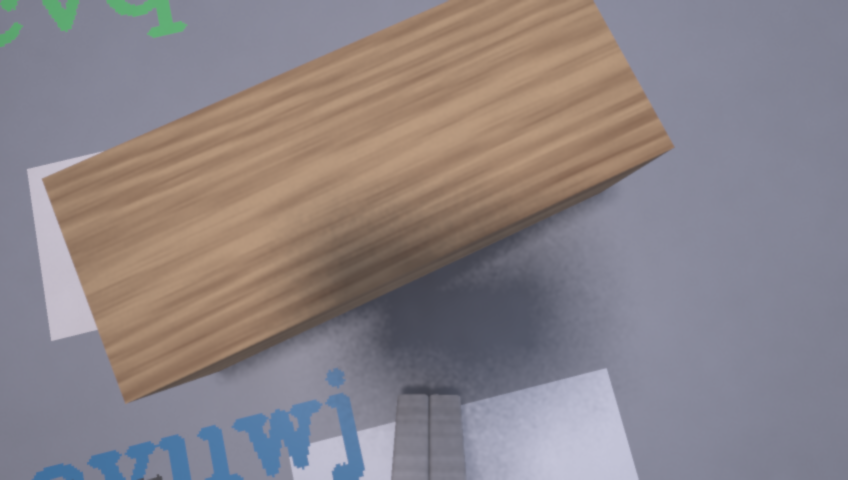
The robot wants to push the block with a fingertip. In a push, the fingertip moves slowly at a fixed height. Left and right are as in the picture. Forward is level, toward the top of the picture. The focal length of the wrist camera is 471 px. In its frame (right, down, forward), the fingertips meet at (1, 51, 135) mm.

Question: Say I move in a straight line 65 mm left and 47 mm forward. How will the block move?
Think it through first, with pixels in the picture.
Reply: The push goes from (428, 418) to (212, 253).
In the picture, it goes mostly left.
The center of mass is at (370, 186). Projected to the push's height, it's at (376, 199).
The push's line passes below the center of mass.
Pushing left, below the center of mass, turns it clockwise.
Answer: It slides, and turns clockwise by about 30° (seen from above).

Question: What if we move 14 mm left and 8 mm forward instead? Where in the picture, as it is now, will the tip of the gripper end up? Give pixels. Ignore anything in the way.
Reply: (378, 390)

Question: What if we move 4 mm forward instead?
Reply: (428, 405)
